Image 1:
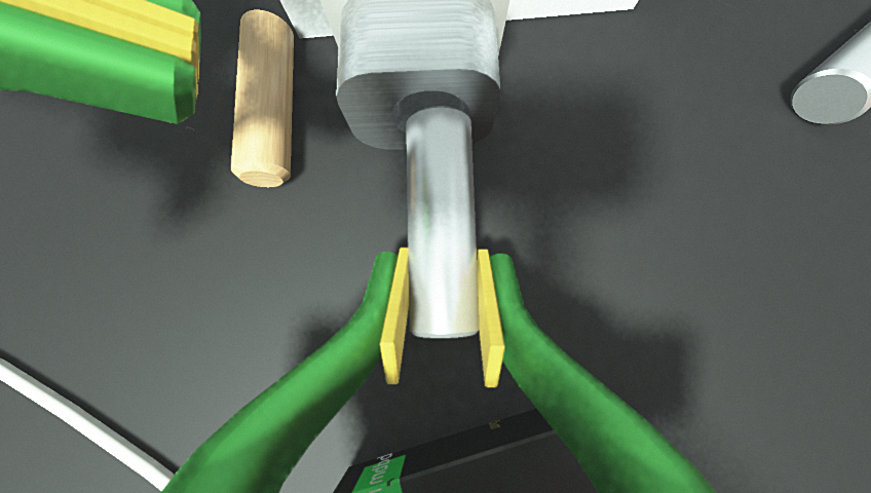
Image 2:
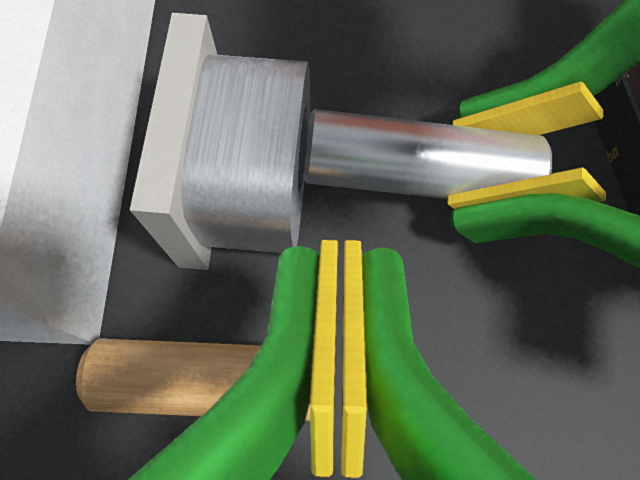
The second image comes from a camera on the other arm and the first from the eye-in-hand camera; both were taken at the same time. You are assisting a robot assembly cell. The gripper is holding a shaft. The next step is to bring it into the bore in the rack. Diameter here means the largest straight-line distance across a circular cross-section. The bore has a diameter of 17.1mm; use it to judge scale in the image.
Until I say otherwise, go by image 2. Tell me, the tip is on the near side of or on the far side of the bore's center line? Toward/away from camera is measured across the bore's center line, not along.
far side

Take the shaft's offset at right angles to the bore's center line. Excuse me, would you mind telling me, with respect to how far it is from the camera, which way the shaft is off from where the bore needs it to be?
Too far from the camera

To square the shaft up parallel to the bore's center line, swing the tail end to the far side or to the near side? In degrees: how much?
near side, 4 degrees

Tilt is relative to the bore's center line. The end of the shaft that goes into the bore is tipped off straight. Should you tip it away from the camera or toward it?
away

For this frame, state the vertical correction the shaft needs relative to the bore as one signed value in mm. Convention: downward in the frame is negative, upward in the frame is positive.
-1.2 mm

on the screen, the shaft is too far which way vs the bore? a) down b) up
b

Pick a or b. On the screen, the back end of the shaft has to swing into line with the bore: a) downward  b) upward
b

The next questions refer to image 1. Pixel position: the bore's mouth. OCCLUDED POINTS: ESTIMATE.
(430, 116)

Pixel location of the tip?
(438, 121)

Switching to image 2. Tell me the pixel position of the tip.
(306, 146)

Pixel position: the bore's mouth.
(302, 151)

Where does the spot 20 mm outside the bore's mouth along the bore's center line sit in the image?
(392, 158)

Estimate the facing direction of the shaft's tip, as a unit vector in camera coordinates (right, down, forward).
[-0.99, -0.11, -0.04]

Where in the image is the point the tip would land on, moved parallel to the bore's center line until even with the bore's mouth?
(303, 145)

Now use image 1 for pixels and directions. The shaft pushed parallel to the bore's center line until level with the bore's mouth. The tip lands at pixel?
(438, 119)
